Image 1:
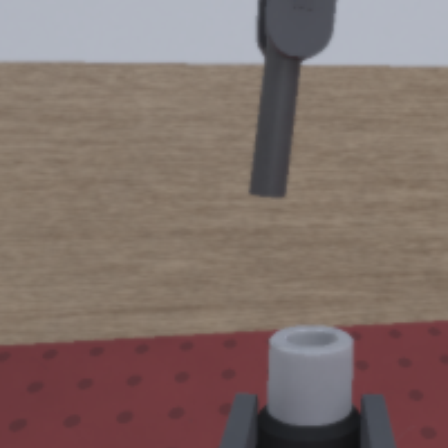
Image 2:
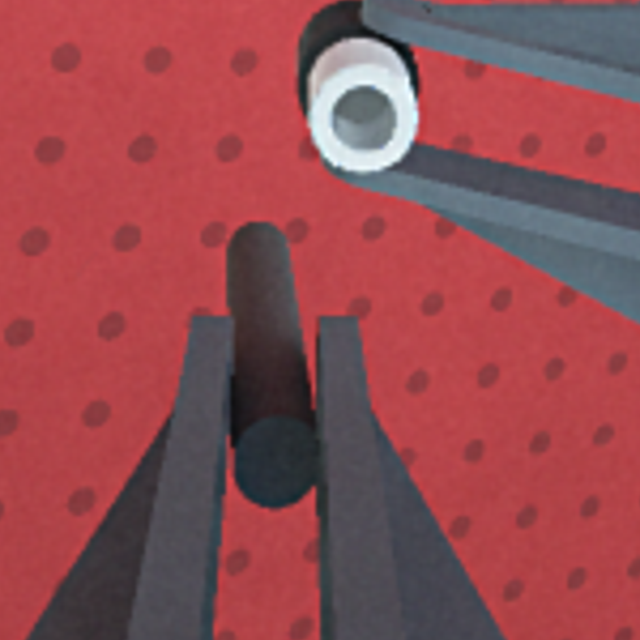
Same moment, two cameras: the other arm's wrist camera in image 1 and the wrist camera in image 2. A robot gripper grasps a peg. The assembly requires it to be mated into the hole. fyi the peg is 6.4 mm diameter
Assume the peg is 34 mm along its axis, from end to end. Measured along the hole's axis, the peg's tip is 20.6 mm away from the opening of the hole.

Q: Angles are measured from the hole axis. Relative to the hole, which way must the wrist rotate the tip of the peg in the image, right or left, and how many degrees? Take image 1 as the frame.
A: Right, 5 degrees
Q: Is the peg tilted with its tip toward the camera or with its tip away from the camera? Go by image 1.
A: It's tilted 3° with its tip away from the camera.
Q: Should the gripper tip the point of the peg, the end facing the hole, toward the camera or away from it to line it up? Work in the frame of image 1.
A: Toward the camera
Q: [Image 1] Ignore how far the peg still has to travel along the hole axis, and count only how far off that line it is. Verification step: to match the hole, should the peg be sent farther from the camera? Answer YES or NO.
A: NO
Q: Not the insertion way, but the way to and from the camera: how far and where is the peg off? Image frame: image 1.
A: 10.3 mm too far from the camera
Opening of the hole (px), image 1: (311, 337)
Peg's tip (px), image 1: (267, 194)
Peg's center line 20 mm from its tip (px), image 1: (280, 79)
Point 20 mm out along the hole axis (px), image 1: (315, 205)
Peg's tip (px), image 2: (257, 253)
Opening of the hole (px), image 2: (363, 119)
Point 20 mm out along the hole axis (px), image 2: (375, 196)
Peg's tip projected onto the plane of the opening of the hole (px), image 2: (263, 165)
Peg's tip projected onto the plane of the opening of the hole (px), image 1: (262, 317)
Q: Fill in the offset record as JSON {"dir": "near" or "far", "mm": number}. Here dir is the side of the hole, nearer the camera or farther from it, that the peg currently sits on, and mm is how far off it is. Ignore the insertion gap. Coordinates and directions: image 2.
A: {"dir": "far", "mm": 4.8}
